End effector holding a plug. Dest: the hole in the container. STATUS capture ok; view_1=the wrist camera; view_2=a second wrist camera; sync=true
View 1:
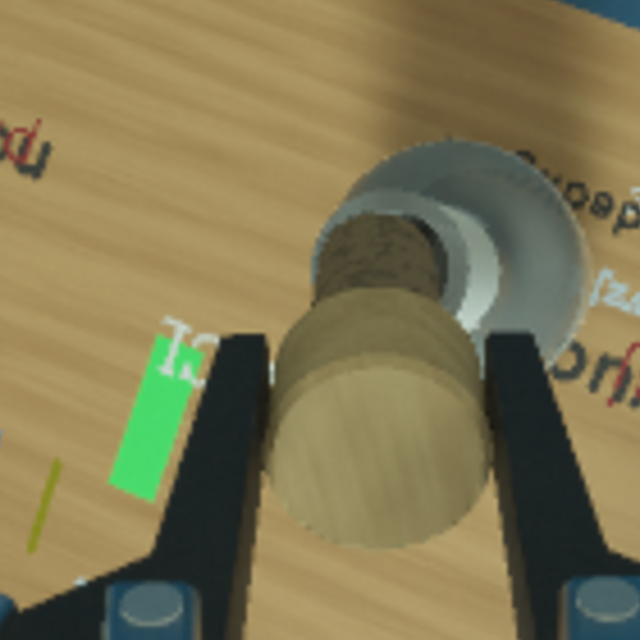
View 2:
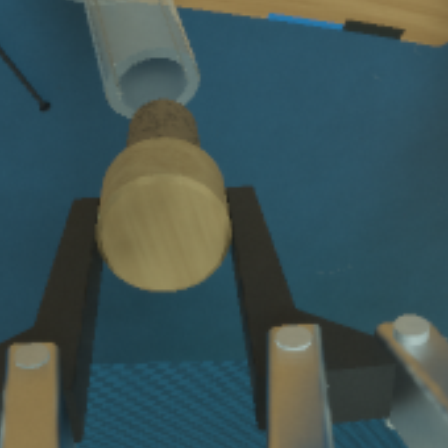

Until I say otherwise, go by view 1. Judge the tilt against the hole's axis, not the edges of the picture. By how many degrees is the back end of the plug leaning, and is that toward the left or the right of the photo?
9°, toward the right.
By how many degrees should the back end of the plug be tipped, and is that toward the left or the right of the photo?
9°, toward the left.
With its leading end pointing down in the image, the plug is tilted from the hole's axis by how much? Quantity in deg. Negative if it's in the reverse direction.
-24
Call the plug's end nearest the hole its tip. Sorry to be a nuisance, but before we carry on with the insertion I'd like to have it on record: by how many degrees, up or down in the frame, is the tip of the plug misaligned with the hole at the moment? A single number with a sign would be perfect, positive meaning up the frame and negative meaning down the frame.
+24°
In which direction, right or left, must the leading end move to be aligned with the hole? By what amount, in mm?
left, 1 mm
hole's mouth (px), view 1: [389, 269]
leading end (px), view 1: [376, 266]
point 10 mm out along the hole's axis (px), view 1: [376, 268]
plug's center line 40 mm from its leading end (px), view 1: [377, 425]
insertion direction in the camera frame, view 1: [0.14, -0.07, 0.99]
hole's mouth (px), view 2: [153, 85]
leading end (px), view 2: [163, 130]
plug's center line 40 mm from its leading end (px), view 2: [163, 218]
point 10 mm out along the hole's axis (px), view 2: [162, 115]
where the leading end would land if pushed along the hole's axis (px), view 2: [149, 86]
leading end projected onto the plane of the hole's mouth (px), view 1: [394, 268]
